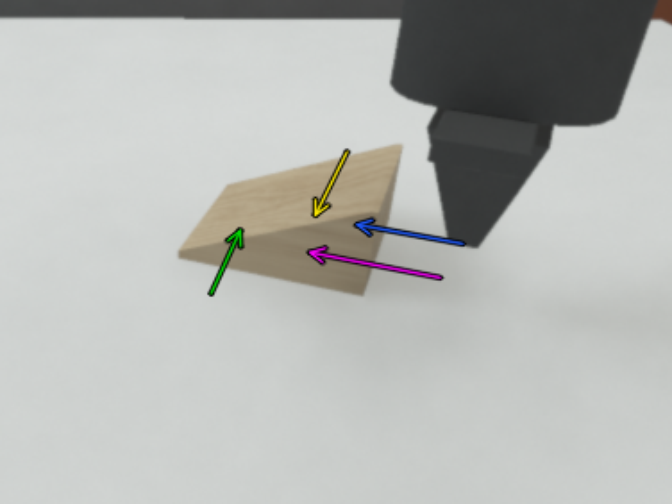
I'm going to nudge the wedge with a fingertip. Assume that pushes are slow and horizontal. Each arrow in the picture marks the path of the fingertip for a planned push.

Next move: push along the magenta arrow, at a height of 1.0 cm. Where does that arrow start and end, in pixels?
From (440, 277) to (310, 252)

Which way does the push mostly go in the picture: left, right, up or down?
left

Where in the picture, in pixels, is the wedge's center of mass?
(314, 217)

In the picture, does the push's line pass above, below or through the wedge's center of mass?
Below it

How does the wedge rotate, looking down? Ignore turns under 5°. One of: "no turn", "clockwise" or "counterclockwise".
clockwise
